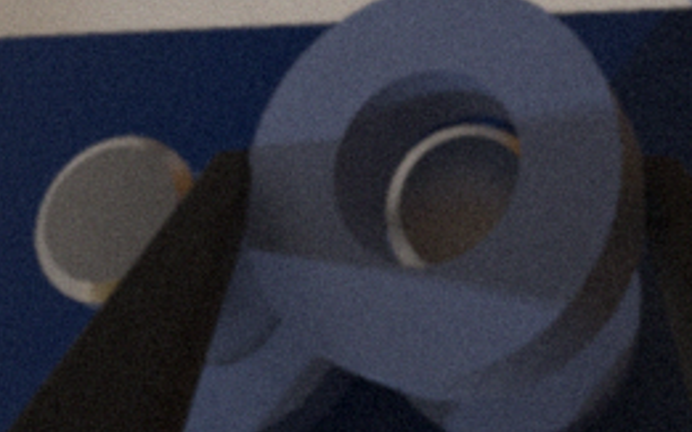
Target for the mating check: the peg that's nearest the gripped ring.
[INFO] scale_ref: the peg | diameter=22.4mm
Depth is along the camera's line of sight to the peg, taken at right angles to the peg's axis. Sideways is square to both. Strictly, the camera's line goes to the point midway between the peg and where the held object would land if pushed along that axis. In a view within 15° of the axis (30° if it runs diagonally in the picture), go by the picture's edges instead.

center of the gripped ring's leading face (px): (468, 202)
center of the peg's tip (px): (467, 203)
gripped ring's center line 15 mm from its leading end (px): (429, 167)
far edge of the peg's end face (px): (441, 141)
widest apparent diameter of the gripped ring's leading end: 374 px
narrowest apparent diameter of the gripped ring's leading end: 336 px
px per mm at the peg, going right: 7.7
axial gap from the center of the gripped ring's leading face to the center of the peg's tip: 4.4 mm
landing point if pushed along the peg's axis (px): (472, 212)
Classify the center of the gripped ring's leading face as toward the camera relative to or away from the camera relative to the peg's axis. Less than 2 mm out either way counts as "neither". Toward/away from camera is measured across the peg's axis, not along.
neither
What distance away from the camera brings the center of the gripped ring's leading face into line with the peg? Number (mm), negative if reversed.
1.3
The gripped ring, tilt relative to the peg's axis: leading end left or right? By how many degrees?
right, 10°
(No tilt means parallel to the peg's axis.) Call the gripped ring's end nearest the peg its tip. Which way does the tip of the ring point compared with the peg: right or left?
Right
